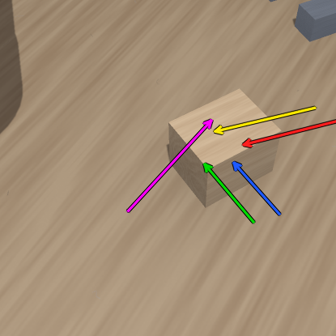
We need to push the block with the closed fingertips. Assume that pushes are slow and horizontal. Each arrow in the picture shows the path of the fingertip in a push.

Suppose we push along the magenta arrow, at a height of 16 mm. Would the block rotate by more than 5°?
Yes.
